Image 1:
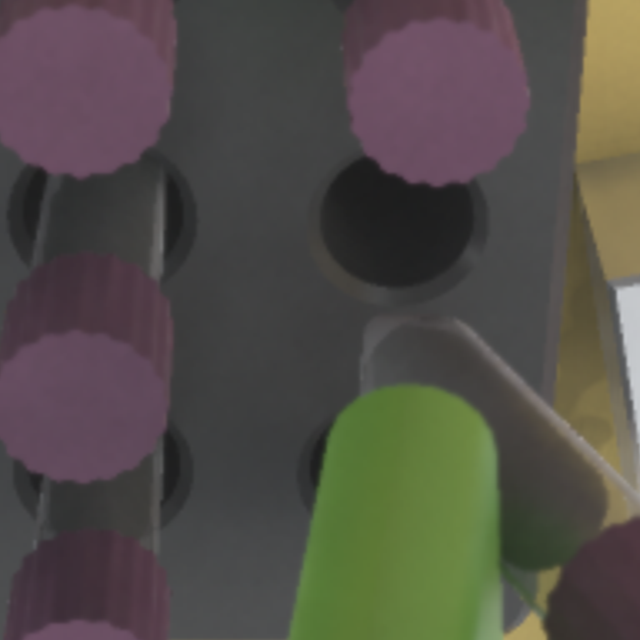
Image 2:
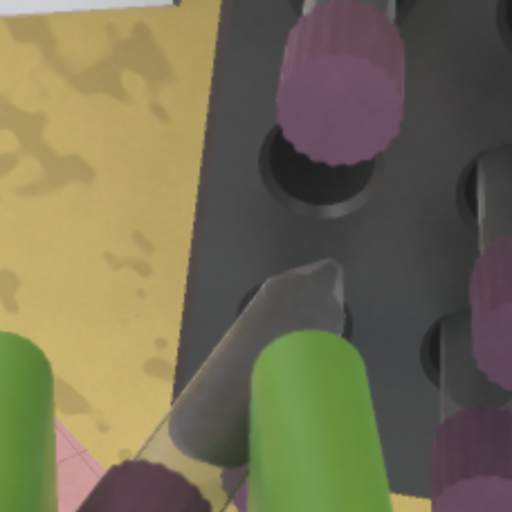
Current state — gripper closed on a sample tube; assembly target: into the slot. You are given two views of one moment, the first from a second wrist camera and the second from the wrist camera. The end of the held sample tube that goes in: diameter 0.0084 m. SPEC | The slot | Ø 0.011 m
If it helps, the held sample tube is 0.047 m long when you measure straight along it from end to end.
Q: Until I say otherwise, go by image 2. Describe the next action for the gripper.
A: Tilt the sample tube's rear end 19° right and 3° toward the camera, pivoting on its tip. Shift the sample tube 2.1 mm left and 1.0 mm toward the camera. Then slide it straight in.
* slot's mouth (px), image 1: [398, 225]
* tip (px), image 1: [379, 330]
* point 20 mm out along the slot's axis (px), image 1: [414, 361]
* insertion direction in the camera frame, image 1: [-0.14, -0.44, 0.89]
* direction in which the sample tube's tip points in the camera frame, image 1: [-0.45, -0.36, 0.82]
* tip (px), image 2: [331, 267]
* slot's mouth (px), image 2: [321, 164]
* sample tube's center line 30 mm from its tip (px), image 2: [194, 462]
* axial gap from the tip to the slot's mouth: 17.5 mm
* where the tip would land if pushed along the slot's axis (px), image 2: [340, 174]
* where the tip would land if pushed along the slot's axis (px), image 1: [368, 213]
